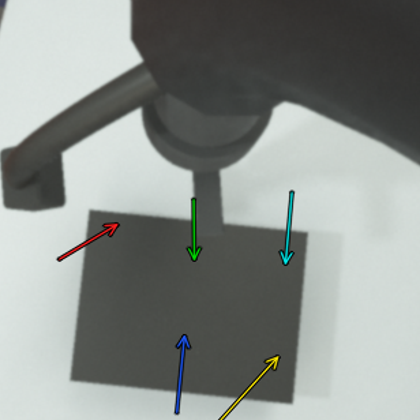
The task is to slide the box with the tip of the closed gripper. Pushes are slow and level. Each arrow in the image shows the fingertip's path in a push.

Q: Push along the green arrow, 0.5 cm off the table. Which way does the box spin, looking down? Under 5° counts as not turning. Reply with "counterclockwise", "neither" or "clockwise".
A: neither
